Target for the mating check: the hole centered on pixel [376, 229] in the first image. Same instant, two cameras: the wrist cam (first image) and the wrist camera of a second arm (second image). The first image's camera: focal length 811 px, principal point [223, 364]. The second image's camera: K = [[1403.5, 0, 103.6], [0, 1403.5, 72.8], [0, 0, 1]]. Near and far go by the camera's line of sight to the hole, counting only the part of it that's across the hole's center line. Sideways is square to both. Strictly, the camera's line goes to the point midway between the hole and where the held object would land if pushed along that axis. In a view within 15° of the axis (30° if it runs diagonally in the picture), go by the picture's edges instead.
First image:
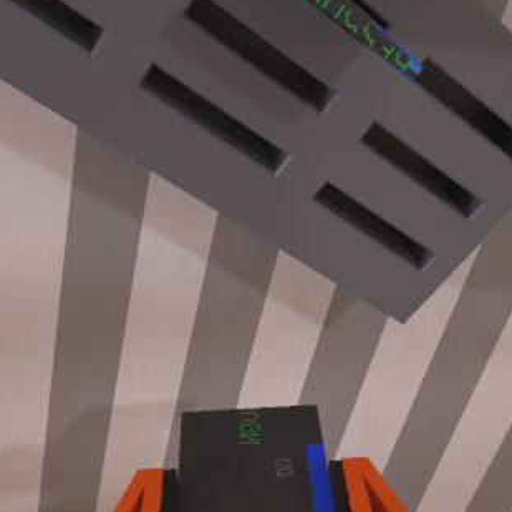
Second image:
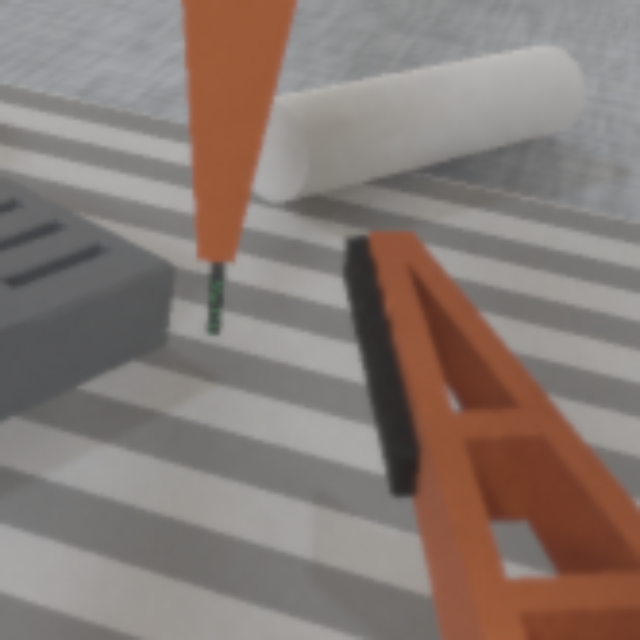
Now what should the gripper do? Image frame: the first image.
Tilt the gripped object's back end 5 deg right and 5 deg farther from the camera, pivoting on its leading end. Twist it 39 deg clockwise, as seen from its back end. Move the gripped object 32 mm right and 19 mm closer to the camera. Then guide it straight in.
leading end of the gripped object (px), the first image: [249, 412]
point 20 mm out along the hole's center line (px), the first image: [413, 290]
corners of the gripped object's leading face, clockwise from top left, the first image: [181, 411], [316, 403], [316, 413], [182, 420]
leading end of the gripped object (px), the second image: [214, 291]
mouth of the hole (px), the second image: [58, 263]
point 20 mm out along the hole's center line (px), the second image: [68, 163]
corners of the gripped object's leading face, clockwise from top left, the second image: [210, 251], [222, 251], [220, 336], [206, 335]
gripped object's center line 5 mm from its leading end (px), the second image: [216, 265]
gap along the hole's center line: 11 mm
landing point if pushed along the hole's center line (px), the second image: [206, 352]
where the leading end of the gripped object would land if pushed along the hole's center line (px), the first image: [240, 373]
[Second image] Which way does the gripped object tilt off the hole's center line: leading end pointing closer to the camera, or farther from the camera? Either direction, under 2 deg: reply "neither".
farther
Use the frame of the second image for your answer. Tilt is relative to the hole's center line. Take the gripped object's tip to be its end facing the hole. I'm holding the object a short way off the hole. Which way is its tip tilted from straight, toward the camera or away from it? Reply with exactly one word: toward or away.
away
